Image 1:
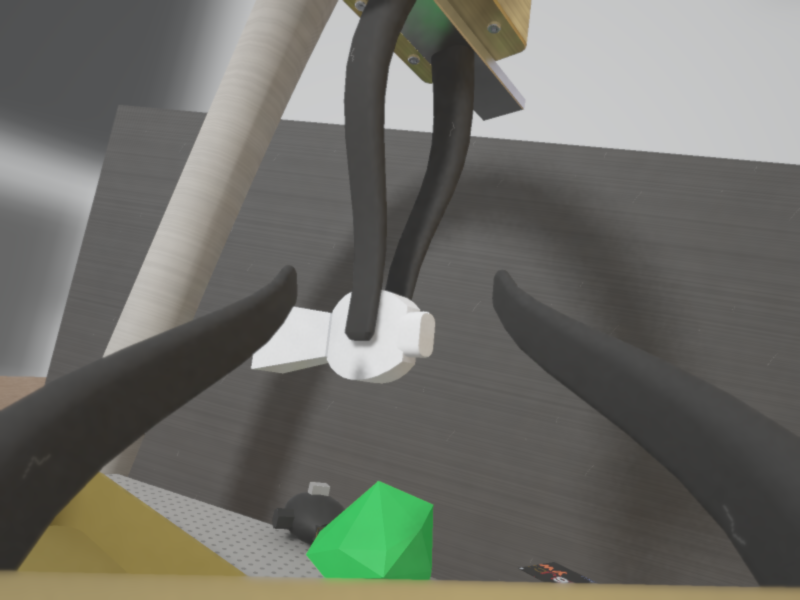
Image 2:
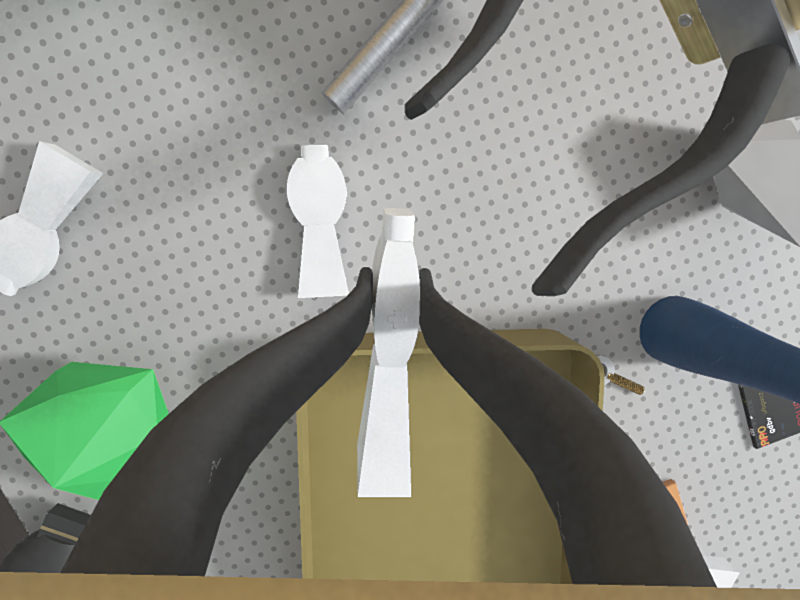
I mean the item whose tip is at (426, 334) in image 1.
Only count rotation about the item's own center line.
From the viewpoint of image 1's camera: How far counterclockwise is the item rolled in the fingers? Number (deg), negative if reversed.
4

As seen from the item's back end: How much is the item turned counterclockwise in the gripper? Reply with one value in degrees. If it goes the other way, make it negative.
-4

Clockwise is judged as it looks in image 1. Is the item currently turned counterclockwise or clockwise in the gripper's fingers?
counterclockwise

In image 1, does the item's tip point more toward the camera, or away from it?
toward
